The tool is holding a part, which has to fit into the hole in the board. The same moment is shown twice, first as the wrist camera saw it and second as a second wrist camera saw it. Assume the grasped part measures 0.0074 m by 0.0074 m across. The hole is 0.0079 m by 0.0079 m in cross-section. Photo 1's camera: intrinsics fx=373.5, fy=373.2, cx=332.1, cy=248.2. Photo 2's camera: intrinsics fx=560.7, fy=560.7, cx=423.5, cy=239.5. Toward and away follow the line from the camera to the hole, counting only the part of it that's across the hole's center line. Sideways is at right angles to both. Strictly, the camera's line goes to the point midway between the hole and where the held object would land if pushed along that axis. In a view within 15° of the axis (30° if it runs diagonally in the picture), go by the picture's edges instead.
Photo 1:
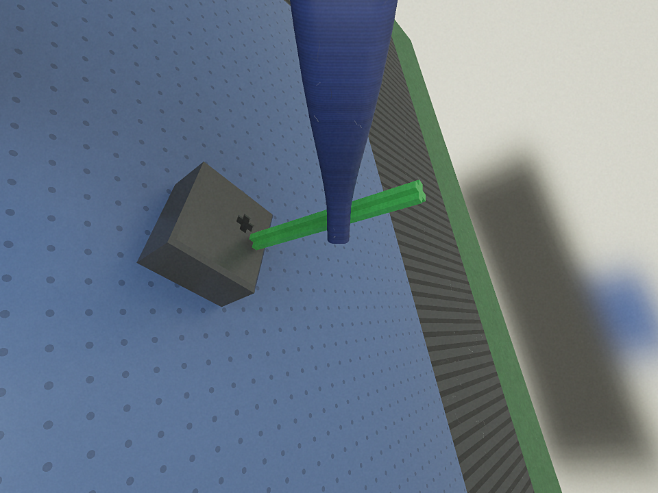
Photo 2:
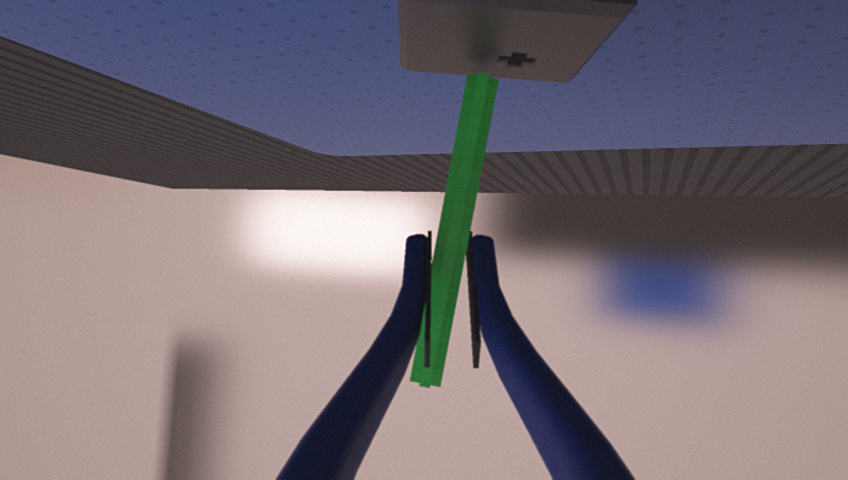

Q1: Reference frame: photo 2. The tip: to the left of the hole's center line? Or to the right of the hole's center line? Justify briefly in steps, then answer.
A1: Tip at (482, 77), hole at (517, 60)
Gap along the axis ≈ 2.4 mm
Pushed straight in, it lands at (483, 67)
Its miss has a component of 33.2 px to the left
Scale that way ≈ 4.44 px/mm
Offset = 33.2 / 4.44 = 7.5 mm
Answer: Left
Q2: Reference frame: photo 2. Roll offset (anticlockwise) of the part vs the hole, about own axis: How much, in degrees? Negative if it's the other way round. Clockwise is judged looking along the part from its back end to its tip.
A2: +4
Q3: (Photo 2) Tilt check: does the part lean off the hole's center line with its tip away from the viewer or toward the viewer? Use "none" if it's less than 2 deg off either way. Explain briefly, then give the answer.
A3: If it were straight, the part would be seen about 71° from end-on
It's seen about 75° from end-on
Its back end leans 75 - 71 = 4° away from the viewer, so its tip points toward the viewer
Answer: Toward
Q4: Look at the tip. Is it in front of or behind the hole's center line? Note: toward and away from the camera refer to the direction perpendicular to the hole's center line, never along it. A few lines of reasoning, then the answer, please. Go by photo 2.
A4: Photo 2: tip at (482, 77), hole at (517, 60)
Photo 1: tip at (256, 241), hole at (245, 223)
Let g be the gap along the axis, d the offset away from photo 2's camera, and s the offset to the right in photo 2
s ≈ -7.5 mm
In photo 2 it looks 3.9 mm out along the axis: 0.93 g + 0.36 d + 0.01 s = 3.9
In photo 1 it looks 8.4 mm across the axis (down is positive): 0.77 d - 0.64 s = 8.4
Solving: g = 2.5 mm, d = 4.7 mm
Answer: Behind
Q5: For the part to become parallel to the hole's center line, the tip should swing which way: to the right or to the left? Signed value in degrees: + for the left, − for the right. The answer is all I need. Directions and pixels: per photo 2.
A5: +7
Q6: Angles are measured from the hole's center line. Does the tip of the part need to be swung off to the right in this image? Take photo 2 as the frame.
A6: No.
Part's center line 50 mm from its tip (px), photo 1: (358, 210)
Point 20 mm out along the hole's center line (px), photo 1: (278, 204)
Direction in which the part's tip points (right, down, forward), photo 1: [-0.81, 0.20, 0.55]
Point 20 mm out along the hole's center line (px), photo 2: (511, 149)
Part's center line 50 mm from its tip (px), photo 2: (442, 289)
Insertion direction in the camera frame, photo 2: [0.07, -1.00, 0.05]
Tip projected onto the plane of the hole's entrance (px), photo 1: (252, 243)
